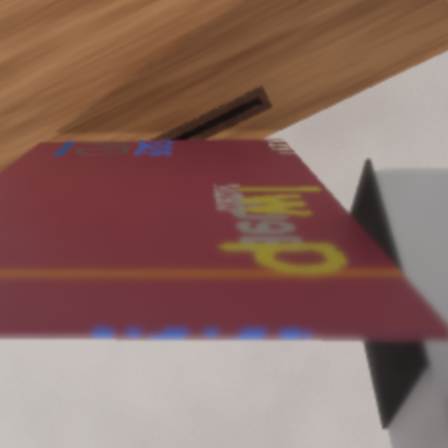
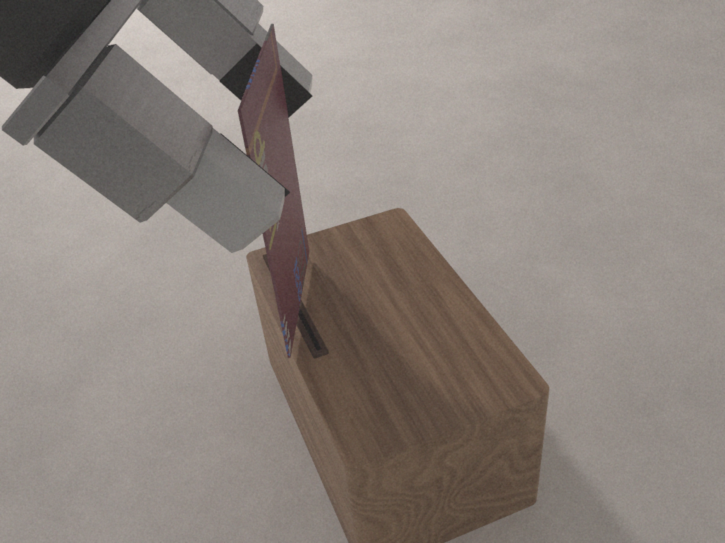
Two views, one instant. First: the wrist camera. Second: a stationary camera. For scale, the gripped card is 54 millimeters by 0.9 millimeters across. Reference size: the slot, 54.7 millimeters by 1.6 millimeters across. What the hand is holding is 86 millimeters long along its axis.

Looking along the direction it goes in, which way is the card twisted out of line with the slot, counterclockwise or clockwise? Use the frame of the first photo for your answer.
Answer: It's twisted 25.2° clockwise out of line.
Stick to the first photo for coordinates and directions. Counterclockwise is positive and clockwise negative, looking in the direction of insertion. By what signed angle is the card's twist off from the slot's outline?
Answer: -25.2°
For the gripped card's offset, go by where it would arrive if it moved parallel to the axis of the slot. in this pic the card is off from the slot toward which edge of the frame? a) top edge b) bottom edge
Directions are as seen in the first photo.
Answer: a
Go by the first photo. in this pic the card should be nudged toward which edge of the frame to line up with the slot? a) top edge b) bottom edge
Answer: b
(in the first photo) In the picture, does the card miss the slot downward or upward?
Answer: It misses upward in the picture.
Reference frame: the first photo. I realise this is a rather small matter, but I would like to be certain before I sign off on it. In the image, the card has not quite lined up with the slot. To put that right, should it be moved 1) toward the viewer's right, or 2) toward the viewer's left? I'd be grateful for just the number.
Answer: 2
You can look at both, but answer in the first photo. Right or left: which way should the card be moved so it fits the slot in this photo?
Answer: left
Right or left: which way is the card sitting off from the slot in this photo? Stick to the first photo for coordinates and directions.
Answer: right
